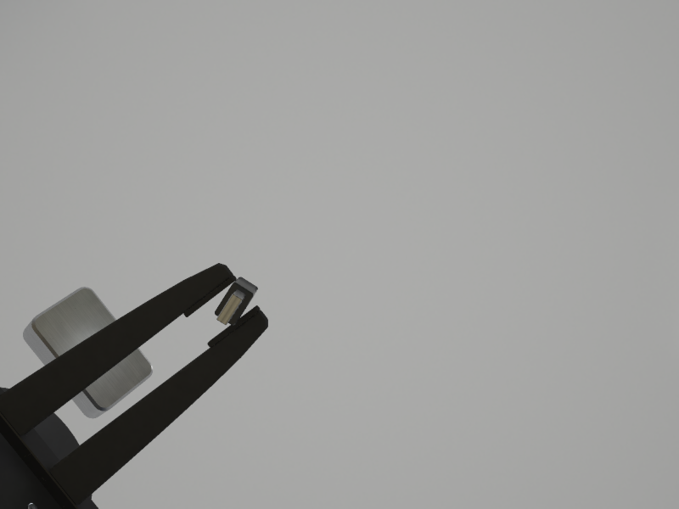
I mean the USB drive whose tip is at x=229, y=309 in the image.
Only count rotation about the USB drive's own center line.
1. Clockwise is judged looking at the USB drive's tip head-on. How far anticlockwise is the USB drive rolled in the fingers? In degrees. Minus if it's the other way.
20
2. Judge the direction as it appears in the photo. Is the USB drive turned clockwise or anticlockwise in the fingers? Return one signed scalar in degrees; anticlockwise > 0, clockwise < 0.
20
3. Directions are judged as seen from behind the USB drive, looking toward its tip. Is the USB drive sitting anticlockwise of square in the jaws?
No
